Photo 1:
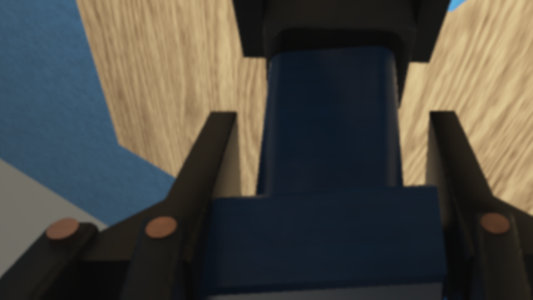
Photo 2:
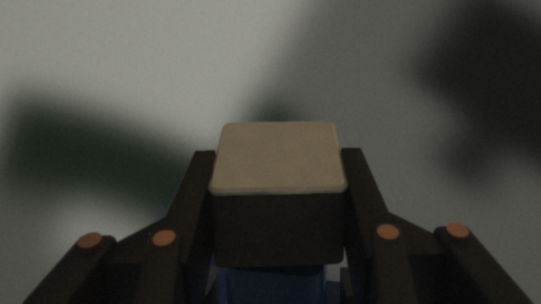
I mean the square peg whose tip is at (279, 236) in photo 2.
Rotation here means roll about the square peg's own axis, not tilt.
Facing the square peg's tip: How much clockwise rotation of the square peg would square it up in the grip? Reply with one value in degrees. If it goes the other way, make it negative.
-7
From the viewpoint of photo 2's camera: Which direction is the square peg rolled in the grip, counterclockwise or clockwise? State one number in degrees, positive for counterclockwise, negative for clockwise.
-7
